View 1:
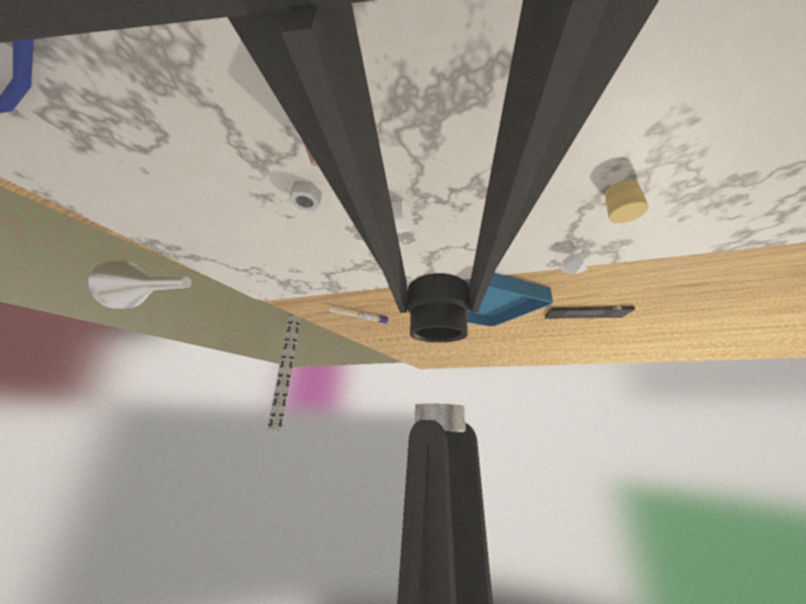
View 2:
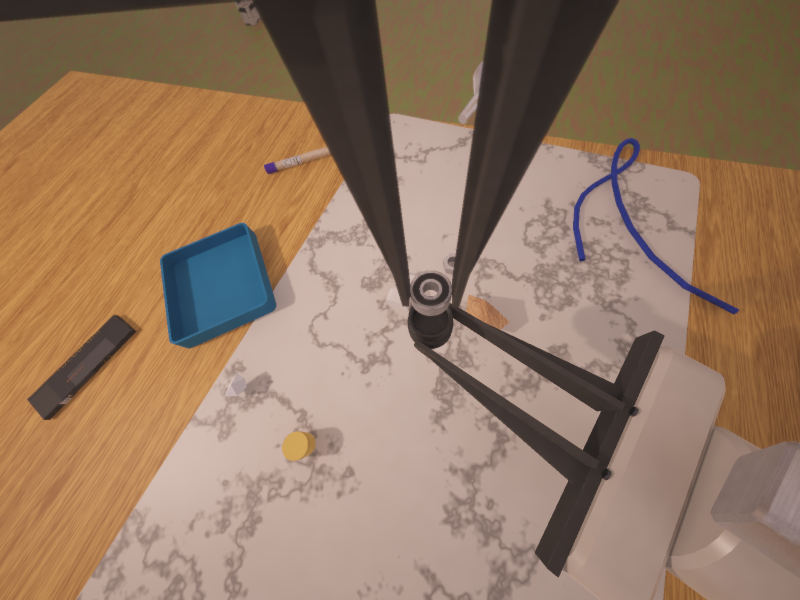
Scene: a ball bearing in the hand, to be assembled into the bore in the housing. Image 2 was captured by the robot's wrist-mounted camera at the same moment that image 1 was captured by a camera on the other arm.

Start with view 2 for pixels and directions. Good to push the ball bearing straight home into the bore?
Yes. It's lined up and straight, so push it straight in.
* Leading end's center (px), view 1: (439, 405)
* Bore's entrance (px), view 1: (438, 335)
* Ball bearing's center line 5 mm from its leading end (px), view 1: (439, 418)
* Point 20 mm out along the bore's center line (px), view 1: (438, 382)
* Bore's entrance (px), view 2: (430, 316)
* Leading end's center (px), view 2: (430, 296)
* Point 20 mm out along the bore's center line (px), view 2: (430, 303)
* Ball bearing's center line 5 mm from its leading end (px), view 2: (430, 292)
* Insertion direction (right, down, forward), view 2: [0.07, 0.38, 0.92]
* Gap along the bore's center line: 28.7 mm
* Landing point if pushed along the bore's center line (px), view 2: (430, 316)
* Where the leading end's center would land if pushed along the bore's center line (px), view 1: (439, 335)
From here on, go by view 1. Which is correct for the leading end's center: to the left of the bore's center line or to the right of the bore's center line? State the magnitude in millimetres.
Right, 0.3 mm
